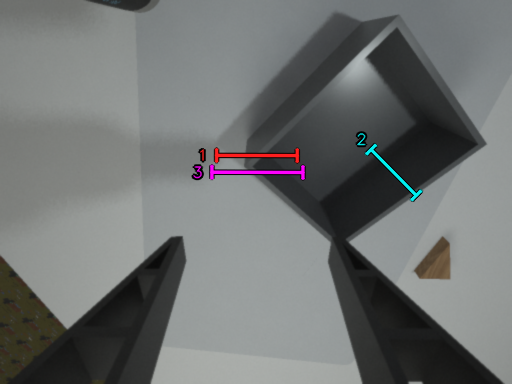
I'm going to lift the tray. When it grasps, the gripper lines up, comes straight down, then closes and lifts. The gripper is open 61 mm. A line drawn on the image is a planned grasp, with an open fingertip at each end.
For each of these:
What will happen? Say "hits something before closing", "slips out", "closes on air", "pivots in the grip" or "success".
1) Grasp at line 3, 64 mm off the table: closes on air
